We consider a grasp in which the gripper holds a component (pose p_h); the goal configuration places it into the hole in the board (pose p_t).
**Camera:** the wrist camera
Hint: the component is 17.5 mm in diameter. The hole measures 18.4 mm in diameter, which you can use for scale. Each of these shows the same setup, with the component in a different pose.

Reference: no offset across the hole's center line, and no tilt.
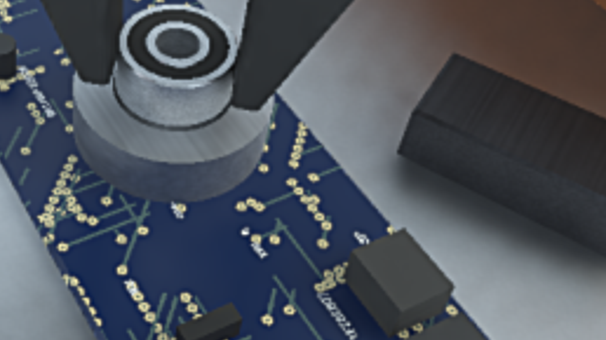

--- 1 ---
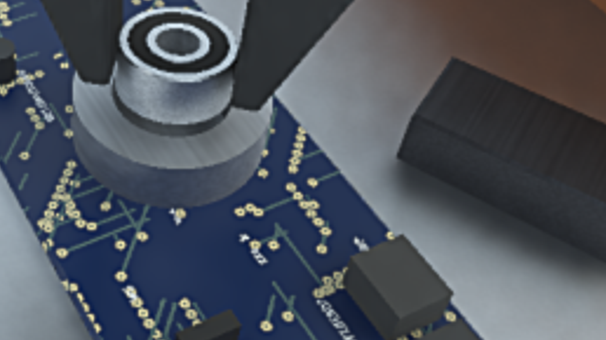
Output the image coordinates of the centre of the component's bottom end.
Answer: [173, 85]
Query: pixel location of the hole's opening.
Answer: [172, 90]
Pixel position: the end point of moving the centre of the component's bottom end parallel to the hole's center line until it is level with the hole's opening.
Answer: [172, 90]

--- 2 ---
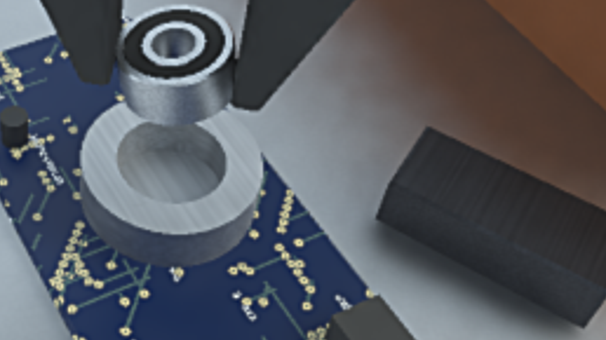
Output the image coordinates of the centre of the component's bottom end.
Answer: [179, 82]
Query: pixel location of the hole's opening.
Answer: [171, 159]
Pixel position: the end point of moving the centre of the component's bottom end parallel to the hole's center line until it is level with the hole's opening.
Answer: [168, 167]

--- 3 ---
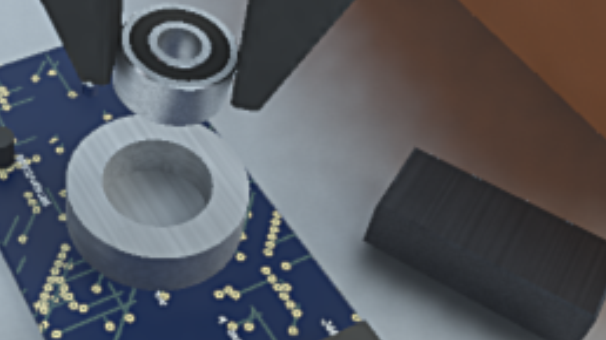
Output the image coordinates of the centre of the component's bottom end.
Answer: [169, 81]
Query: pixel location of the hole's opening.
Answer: [157, 181]
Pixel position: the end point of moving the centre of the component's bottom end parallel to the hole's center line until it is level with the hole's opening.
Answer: [159, 173]

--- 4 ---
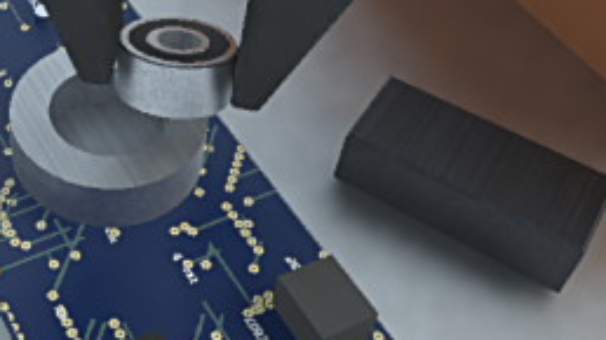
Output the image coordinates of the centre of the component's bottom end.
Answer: [173, 89]
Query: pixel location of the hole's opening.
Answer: [108, 110]
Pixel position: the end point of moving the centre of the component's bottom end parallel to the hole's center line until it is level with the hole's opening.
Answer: [171, 105]

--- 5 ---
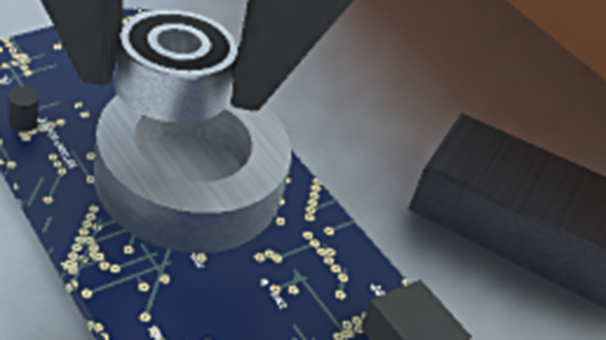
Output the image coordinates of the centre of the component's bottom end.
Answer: [171, 86]
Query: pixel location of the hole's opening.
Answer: [193, 138]
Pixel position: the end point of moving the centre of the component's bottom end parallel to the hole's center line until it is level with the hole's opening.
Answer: [165, 132]

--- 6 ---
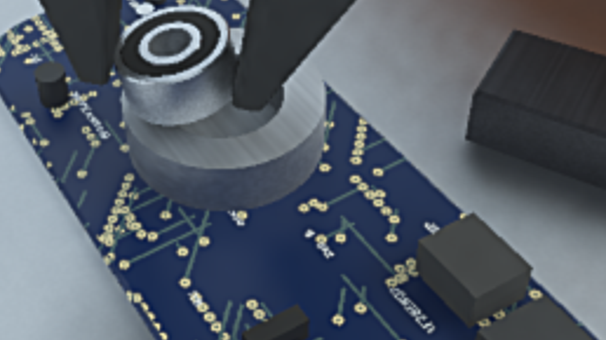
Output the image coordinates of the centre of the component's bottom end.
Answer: [182, 83]
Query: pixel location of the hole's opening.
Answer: [221, 93]
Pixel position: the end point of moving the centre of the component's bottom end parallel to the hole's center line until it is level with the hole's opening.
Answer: [183, 91]

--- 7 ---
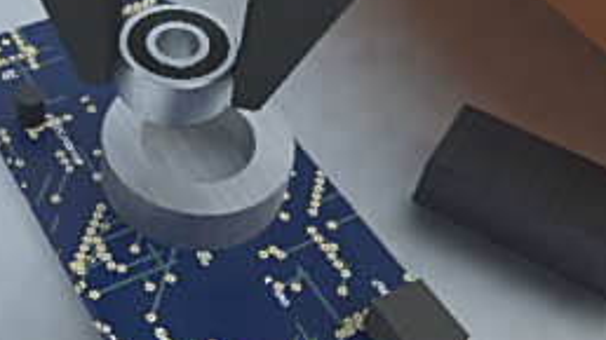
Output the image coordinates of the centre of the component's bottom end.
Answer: [173, 82]
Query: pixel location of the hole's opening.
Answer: [197, 137]
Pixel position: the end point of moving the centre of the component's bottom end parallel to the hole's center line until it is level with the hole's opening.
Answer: [167, 132]
